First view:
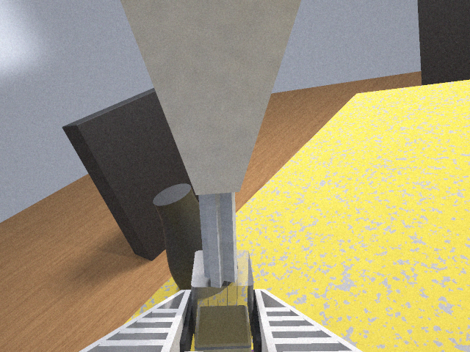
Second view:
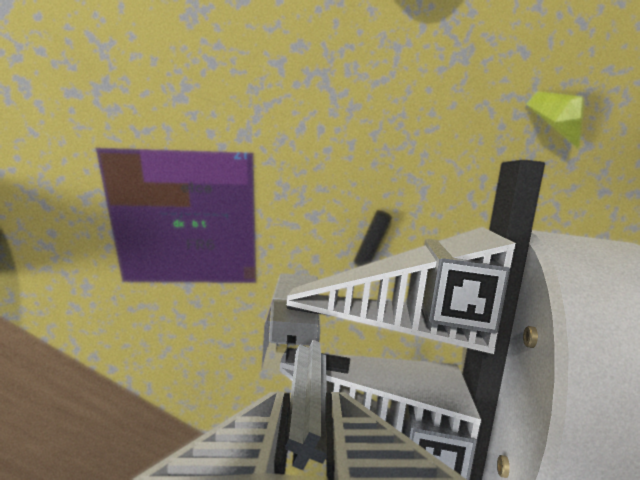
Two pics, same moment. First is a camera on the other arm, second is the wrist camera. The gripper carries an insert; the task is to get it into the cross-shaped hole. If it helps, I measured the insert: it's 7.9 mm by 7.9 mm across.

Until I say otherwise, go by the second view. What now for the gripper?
Tilt the insert's rear end 2° towards the camera, pivoting on its tip. Twist it 20° counterclockwise, as seen from its rear end. Move the insert 6 mm left. Then push it straight in.

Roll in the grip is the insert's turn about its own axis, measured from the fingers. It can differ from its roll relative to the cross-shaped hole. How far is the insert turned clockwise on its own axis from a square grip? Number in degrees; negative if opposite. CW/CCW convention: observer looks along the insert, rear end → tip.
24
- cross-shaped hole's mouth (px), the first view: [222, 266]
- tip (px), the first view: [221, 276]
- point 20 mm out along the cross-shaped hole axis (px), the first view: [221, 198]
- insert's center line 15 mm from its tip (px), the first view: [218, 223]
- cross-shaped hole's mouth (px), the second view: [290, 349]
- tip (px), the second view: [310, 353]
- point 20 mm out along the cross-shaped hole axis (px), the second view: [286, 386]
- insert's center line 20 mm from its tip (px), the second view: [308, 394]
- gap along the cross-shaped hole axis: 1 mm
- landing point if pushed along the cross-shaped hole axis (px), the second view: [310, 351]
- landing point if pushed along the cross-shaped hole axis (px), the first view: [221, 280]

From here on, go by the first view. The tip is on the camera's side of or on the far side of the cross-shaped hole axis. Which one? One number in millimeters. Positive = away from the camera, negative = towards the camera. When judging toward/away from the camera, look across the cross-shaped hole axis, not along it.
-6

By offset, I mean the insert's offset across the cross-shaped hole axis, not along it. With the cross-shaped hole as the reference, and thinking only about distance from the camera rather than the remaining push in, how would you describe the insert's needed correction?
Further from the camera
